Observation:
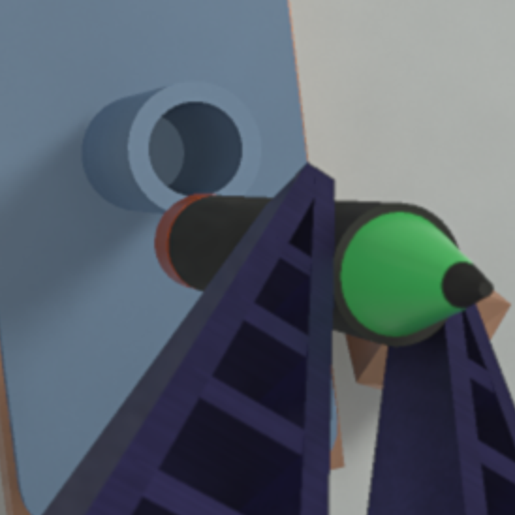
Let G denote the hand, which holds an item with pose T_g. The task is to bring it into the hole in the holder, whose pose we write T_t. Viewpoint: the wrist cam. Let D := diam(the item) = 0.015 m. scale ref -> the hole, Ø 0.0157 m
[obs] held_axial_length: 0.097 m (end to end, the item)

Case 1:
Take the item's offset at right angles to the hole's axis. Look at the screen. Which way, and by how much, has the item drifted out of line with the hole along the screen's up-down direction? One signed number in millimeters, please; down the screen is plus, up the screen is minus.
+14.8 mm
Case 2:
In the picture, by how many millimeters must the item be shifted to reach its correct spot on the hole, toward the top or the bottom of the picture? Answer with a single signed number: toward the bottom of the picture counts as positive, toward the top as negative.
-14.8 mm
